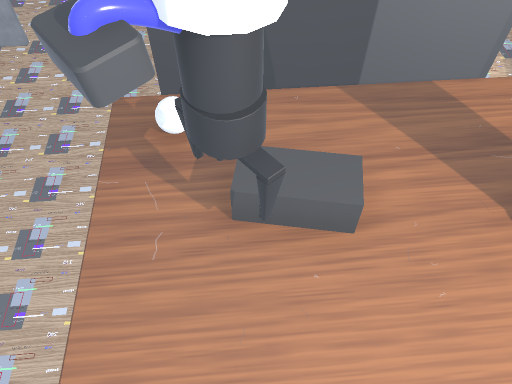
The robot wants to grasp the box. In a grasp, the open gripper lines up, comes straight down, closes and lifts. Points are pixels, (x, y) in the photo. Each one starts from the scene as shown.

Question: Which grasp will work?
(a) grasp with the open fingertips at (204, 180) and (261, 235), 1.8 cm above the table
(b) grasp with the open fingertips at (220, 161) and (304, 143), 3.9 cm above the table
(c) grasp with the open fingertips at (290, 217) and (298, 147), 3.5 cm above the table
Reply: (c)

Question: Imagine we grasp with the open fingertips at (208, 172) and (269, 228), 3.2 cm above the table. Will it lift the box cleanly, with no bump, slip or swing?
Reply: No.

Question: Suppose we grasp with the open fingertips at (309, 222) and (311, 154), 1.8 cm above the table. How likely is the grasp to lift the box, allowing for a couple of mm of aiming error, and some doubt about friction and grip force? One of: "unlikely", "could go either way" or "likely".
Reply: likely
